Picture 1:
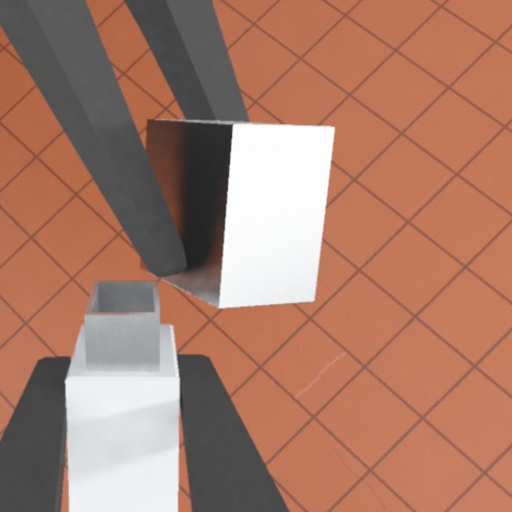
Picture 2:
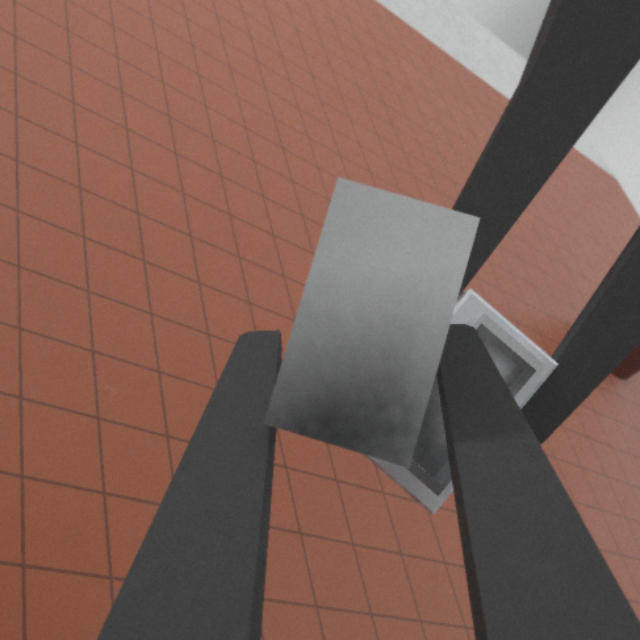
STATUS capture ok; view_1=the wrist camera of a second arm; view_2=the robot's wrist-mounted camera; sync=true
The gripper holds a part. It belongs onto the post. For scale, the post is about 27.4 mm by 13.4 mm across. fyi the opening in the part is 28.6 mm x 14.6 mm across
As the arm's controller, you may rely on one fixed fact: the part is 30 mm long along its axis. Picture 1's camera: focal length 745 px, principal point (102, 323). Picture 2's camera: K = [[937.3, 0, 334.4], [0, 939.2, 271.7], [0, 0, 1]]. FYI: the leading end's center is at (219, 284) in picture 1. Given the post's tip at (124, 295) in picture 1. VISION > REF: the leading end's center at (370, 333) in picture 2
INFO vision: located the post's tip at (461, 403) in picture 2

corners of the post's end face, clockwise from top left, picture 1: (94, 279), (157, 279), (160, 314), (84, 314)
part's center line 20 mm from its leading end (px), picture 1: (228, 180)
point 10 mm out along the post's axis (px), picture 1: (123, 244)
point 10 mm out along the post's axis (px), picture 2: (471, 406)
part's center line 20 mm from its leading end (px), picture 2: (371, 325)
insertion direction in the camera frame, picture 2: [-0.02, 0.10, 1.00]
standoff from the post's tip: 1.9 mm
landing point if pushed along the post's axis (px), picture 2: (369, 334)
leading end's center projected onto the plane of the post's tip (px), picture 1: (219, 294)

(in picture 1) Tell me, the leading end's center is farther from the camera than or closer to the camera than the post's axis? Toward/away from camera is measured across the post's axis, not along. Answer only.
farther

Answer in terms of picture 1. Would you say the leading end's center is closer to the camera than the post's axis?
no

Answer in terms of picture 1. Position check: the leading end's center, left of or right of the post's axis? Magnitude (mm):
18.4 mm right

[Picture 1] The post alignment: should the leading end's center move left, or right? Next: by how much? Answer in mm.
18.4 mm left

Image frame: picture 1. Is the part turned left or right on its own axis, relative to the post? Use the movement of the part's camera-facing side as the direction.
right

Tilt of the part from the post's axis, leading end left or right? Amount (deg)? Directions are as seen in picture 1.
3° left

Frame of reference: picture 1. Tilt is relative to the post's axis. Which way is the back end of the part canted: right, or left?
It's canted right.

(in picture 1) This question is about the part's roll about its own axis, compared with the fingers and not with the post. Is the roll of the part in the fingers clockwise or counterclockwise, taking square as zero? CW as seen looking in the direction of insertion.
clockwise

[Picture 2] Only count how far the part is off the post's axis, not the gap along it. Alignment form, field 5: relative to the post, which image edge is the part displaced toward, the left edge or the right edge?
Left edge

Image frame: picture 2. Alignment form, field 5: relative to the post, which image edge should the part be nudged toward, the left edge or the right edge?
Right edge
